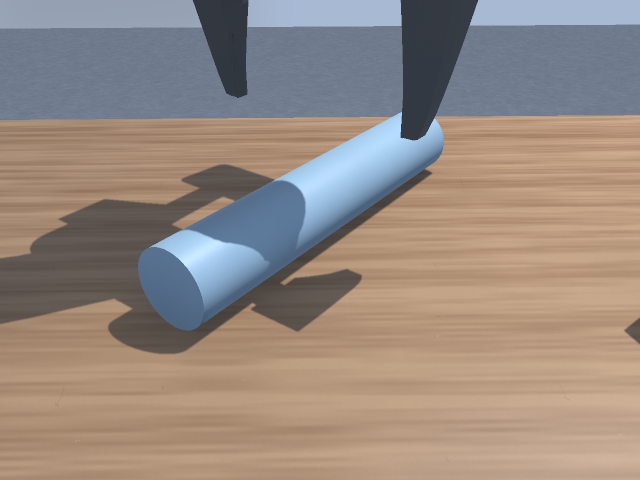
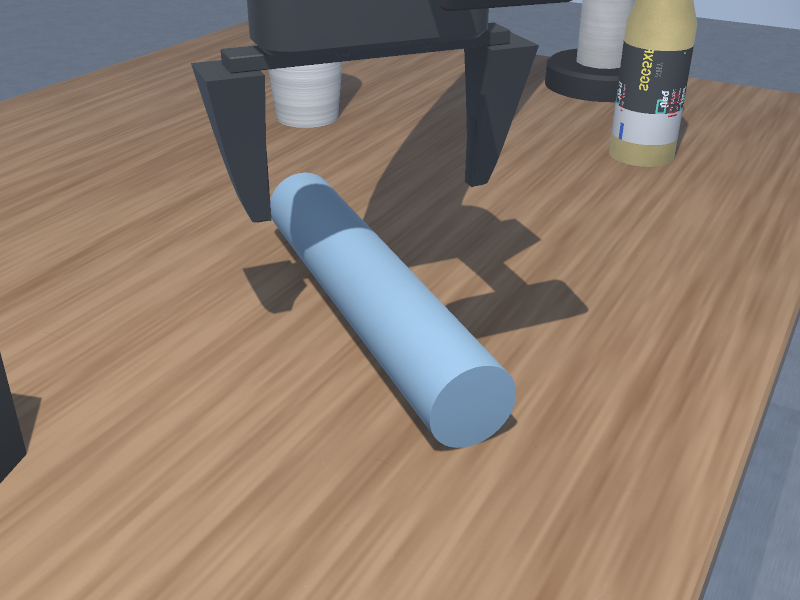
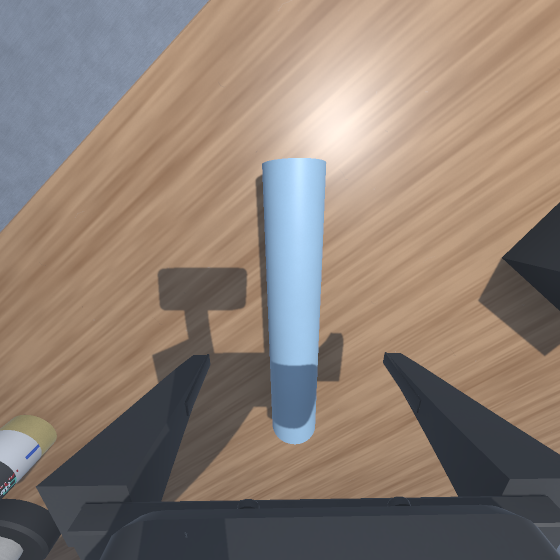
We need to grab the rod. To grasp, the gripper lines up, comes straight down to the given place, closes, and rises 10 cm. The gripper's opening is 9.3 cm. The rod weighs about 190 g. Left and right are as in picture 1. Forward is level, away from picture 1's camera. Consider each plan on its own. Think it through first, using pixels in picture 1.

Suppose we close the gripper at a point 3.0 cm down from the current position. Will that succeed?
Open fingertips: [246, 152] and [400, 198]
Their height above the table: 3.1 cm
Way in: clear.
The fingers overlap it by 0.6 cm from their tips.
They meet a corner or a slope.
That's too steep for friction to hold.
Answer: No.

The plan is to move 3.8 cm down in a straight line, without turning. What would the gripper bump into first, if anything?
Path of the gripper's tip: [317, 114] to [317, 188]
Height above the table: 6.1 cm to 2.3 cm
Nothing is in the way.
Answer: Nothing

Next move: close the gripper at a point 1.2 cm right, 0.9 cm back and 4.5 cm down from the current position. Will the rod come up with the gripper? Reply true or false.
Open fingertips: [269, 185] and [426, 237]
Their height above the table: 1.6 cm
Way in: clear.
The fingers overlap it by 2.1 cm from their tips.
Width at the pads: 3.5 cm
Once gripped, the pads press on it head-on.
Weight: about 190 g
Center of mass: [320, 197], 0.1 cm horizontally from the middle of where it's gripped
The pads can hold that.
Answer: true

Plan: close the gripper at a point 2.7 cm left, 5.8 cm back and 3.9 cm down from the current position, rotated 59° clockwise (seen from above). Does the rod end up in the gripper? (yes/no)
Open fingertips: [227, 315] and [271, 200]
Their height above the table: 2.2 cm
Way in: a finger hits the rod at [277, 179].
Answer: no

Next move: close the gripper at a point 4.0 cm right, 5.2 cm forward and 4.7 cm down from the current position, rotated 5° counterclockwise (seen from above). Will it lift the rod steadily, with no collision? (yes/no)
Open fingertips: [319, 147] and [466, 181]
Their height above the table: 1.4 cm
Way in: clear.
The fingers overlap it by 2.3 cm from their tips.
Width at the pads: 3.6 cm
Once gripped, the pads press on it about 5° from head-on.
Weight: about 190 g
Center of mass: [320, 197], 6.6 cm horizontally from the middle of where it's gripped
The pads can hold that.
Answer: yes

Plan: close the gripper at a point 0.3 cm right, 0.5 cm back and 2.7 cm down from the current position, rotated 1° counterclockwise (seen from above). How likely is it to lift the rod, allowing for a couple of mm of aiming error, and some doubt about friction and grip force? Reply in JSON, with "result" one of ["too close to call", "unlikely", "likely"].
Open fingertips: [250, 151] and [410, 197]
Their height above the table: 3.4 cm
Way in: clear.
The fingers overlap it by 0.3 cm from their tips.
They meet a corner or a slope.
That's too steep for friction to hold.
Answer: {"result": "unlikely"}
